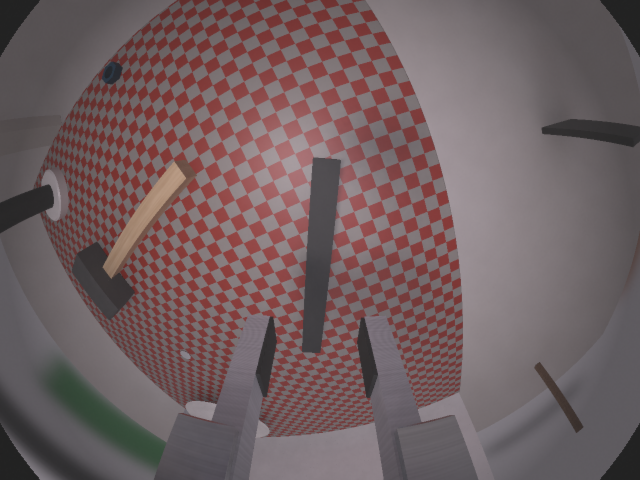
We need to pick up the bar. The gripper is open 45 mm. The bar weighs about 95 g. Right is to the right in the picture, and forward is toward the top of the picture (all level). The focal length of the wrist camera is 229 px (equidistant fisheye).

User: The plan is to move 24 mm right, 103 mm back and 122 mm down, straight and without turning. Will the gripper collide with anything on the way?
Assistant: Yes.

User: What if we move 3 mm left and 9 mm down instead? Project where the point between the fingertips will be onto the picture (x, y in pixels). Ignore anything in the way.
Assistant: [311, 319]

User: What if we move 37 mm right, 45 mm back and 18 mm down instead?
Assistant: [369, 354]

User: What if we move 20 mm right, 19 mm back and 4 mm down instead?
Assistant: [350, 347]

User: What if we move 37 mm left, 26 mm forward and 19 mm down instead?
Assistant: [251, 270]
